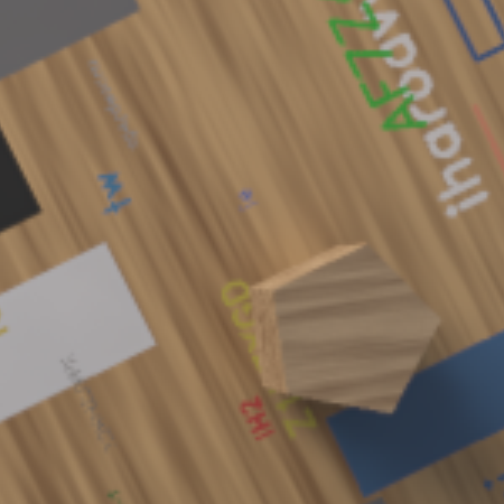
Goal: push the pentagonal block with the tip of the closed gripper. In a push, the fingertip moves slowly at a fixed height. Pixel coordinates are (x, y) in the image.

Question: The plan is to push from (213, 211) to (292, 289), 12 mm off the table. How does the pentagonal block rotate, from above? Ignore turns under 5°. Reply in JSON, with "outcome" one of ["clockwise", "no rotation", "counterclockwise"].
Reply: {"outcome": "no rotation"}
